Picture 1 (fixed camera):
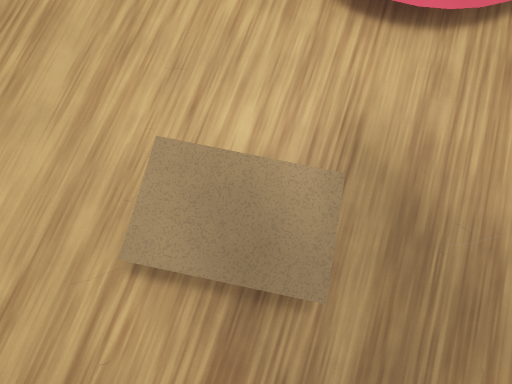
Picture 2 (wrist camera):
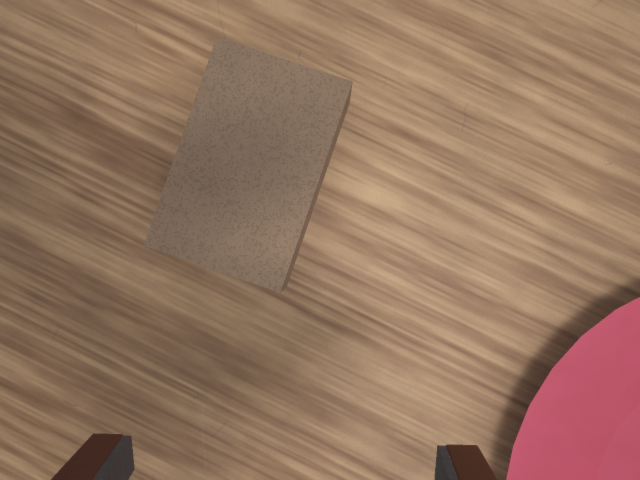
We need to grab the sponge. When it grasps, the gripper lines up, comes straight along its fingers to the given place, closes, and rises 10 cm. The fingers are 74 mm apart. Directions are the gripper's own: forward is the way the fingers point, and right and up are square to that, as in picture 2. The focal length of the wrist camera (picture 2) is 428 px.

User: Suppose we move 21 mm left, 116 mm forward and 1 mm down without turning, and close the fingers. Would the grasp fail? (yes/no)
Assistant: yes

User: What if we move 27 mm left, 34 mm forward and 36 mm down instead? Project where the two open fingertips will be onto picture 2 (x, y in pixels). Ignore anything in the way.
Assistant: [109, 470] and [324, 477]

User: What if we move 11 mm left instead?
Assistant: [88, 450] and [388, 459]

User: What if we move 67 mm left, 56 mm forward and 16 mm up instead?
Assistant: [16, 300] and [216, 305]
